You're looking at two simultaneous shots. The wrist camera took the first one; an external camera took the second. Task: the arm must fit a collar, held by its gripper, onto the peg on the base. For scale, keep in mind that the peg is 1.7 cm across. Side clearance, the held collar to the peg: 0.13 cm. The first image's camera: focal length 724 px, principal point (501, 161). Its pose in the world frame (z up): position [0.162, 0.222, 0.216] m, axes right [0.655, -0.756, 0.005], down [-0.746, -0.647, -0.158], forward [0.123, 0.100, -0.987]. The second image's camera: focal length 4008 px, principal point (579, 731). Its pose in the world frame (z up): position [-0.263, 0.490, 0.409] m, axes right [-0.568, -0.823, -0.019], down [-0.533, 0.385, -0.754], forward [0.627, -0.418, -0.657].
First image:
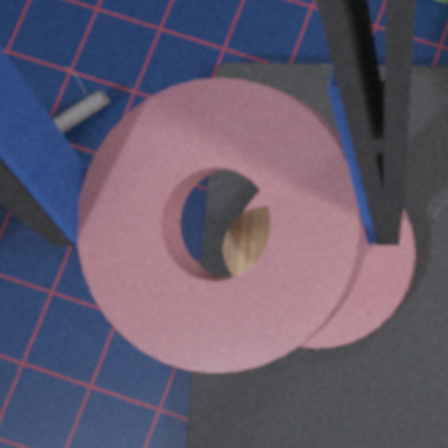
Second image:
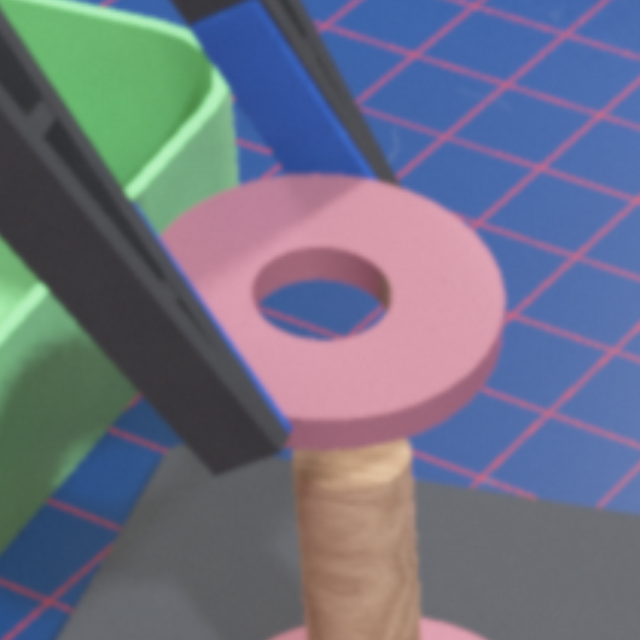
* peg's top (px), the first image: (264, 246)
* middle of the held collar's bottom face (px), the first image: (231, 222)
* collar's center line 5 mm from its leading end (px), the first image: (218, 223)
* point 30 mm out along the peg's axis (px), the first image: (206, 239)
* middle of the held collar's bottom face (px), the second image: (321, 325)
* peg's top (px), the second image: (351, 454)
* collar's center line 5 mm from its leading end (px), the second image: (321, 299)
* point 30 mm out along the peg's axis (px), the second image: (339, 280)
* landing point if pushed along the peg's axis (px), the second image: (330, 447)
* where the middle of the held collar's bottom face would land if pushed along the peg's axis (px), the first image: (268, 230)

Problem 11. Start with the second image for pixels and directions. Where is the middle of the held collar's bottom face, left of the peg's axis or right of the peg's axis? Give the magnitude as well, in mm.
left, 3.0 mm

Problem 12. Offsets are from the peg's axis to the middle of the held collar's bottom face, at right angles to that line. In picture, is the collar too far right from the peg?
No

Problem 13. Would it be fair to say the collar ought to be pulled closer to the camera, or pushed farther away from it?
pulled

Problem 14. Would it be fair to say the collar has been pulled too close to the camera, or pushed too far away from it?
pushed

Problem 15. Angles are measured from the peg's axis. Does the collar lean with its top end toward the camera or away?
toward

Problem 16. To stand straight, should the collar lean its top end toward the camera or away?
away

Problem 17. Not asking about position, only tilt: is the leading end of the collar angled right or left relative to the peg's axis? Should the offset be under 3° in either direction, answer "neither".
left

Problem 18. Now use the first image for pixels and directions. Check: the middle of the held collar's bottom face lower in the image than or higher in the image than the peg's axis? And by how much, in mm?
higher, 3.5 mm

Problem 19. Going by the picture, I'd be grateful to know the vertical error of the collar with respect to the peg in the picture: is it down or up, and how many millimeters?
Up, 3.5 mm
